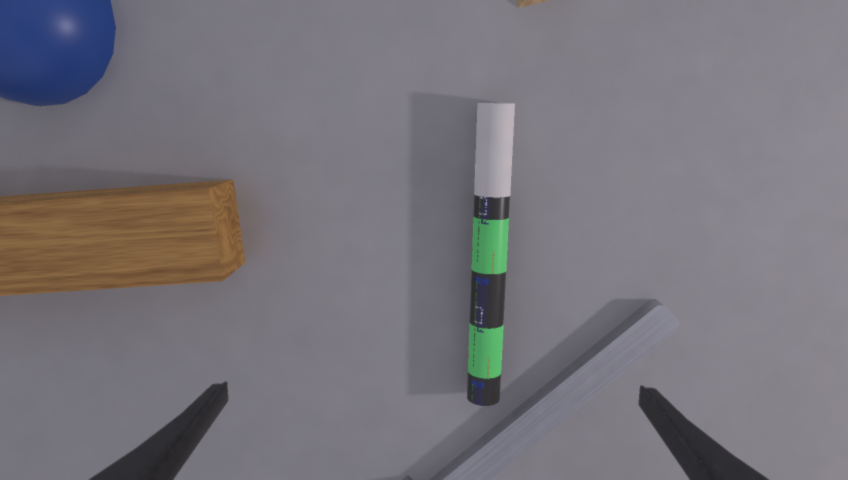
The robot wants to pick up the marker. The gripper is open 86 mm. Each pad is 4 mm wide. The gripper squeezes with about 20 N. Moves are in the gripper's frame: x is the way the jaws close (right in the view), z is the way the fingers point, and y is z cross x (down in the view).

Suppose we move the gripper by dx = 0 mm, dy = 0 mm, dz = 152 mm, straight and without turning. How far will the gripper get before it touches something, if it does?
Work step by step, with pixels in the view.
Path of the gripper's tip: [432, 393] to [433, 236]
Height above the table: 159 mm to 7 mm
Nothing is in the way.
Answer: All the way

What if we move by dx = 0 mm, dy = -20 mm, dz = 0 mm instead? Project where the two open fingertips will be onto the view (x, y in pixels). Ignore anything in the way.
[221, 300] and [647, 303]

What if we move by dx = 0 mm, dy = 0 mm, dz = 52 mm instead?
[288, 308] and [578, 310]

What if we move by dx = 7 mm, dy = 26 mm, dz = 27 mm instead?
[297, 432] and [624, 436]
